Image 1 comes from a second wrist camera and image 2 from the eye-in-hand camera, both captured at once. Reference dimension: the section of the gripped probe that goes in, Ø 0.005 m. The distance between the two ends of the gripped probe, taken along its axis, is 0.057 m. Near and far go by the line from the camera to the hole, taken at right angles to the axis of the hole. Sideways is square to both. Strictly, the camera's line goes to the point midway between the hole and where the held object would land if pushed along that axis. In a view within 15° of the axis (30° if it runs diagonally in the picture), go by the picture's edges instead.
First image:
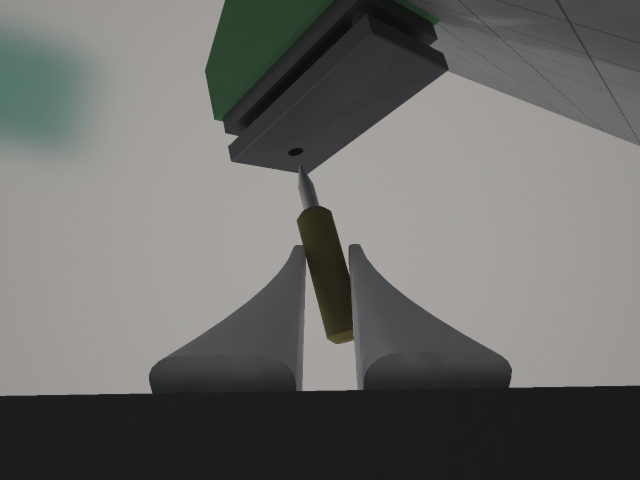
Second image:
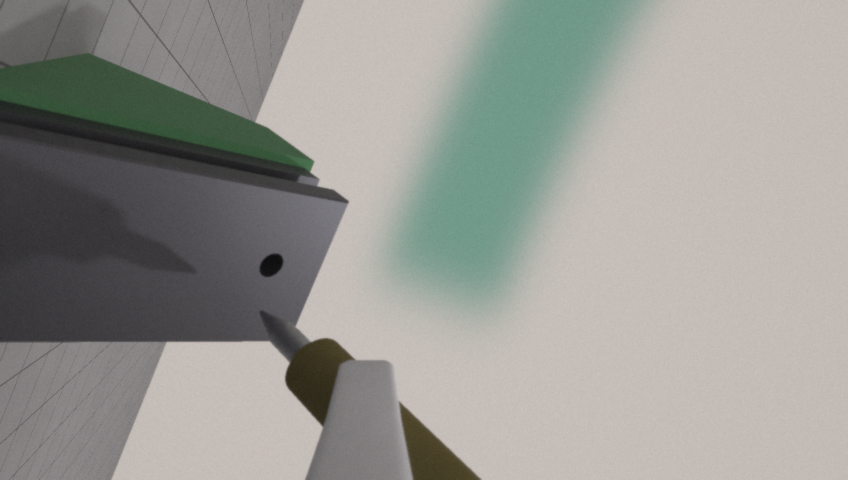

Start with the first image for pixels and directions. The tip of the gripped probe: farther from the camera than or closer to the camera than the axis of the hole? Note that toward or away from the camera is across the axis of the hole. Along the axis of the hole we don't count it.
Closer
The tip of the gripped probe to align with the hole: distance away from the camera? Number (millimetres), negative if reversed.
+7.8
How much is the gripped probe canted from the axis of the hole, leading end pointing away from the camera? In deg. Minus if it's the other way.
0
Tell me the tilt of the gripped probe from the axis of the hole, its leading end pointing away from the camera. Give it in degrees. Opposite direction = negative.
0
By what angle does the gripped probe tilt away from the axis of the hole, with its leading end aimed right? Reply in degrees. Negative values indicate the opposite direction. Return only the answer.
-1
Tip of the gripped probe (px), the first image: (300, 165)
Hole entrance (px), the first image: (295, 152)
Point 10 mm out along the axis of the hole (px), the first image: (302, 178)
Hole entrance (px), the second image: (271, 265)
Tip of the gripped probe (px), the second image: (261, 312)
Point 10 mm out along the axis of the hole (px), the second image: (298, 291)
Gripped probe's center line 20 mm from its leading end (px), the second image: (320, 373)
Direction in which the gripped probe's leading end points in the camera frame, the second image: [-0.63, -0.44, 0.63]
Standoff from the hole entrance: 9.1 mm
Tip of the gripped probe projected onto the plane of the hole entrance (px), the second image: (237, 287)
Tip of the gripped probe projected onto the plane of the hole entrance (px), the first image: (294, 140)
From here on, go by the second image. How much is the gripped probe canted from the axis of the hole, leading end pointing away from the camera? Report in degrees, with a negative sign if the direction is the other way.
+1
